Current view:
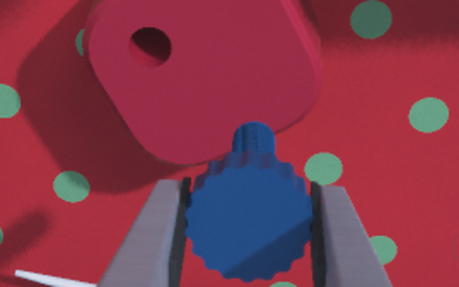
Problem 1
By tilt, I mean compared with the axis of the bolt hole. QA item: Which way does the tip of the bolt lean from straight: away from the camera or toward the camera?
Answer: The tip leans 10° away from the camera.
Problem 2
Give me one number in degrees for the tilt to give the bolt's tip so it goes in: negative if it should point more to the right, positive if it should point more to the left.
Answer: +2°
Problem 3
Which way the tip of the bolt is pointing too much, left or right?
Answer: It points too much to the right.
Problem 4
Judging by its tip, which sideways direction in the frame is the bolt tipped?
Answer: Right
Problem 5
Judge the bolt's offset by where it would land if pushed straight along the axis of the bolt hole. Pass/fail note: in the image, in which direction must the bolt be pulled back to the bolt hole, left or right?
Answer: Left
